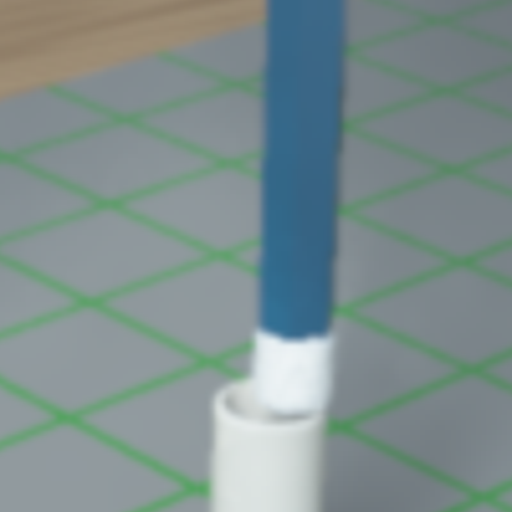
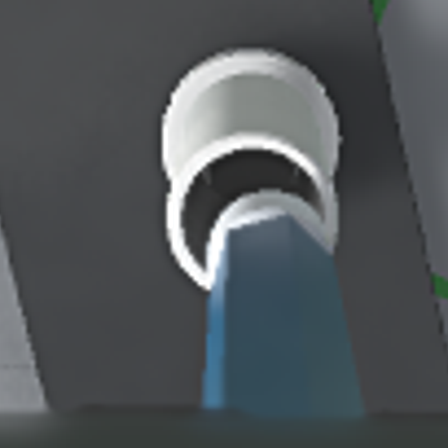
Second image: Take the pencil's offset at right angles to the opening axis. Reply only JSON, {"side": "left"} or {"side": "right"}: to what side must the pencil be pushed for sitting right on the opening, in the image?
{"side": "left"}
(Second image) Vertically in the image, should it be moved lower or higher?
Higher
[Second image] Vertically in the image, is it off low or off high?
Low
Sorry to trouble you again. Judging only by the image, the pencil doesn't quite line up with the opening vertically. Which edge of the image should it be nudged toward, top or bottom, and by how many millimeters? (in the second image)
Top, 3 mm
